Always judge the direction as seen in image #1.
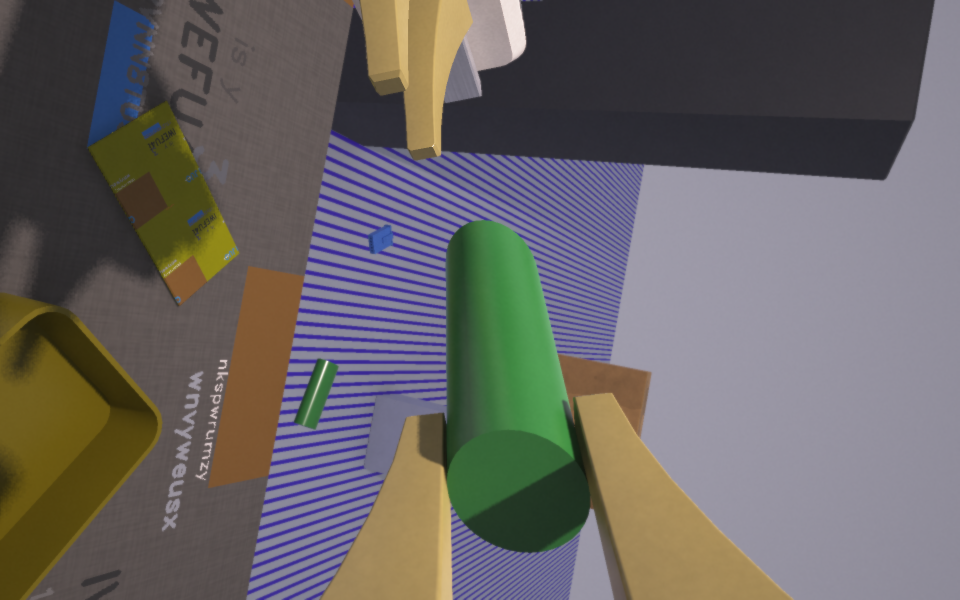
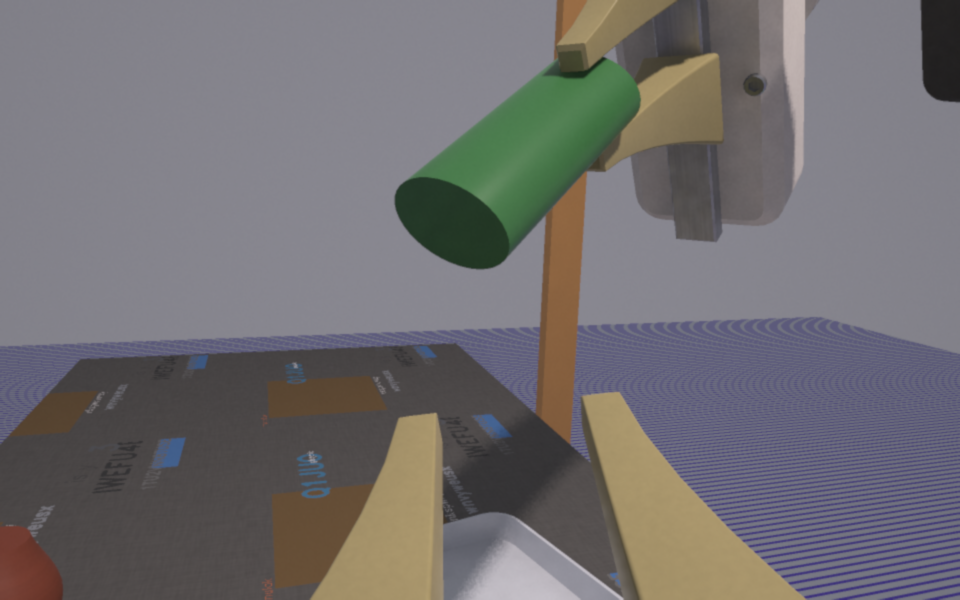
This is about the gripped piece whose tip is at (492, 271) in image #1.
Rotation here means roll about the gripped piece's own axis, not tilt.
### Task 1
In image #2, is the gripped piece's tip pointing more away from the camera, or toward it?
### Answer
Toward
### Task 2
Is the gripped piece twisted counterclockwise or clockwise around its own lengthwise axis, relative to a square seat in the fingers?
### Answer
Counterclockwise
